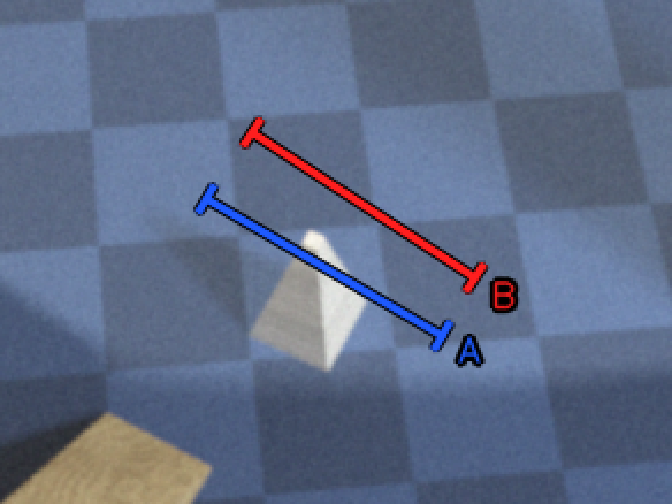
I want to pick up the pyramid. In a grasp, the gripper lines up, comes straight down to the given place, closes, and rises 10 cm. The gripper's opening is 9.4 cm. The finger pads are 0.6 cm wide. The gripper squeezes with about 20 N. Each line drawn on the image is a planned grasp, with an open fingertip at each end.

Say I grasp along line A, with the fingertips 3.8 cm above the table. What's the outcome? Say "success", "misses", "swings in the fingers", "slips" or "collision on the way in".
success
